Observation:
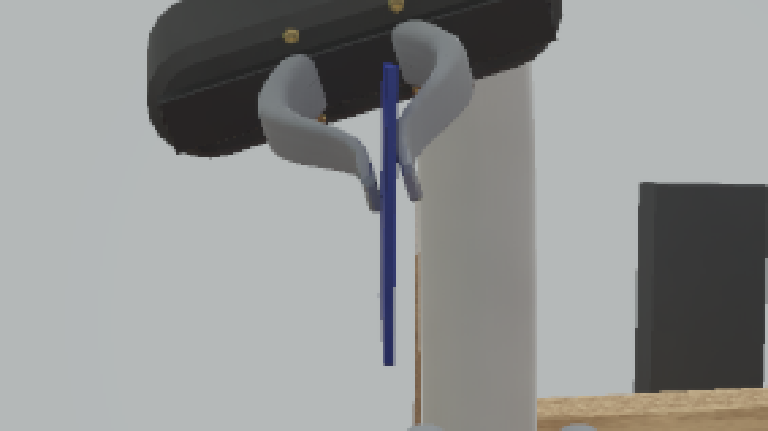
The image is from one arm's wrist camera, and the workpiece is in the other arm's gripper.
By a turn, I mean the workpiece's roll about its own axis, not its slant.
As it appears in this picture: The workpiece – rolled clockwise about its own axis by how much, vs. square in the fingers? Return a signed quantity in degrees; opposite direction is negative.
18
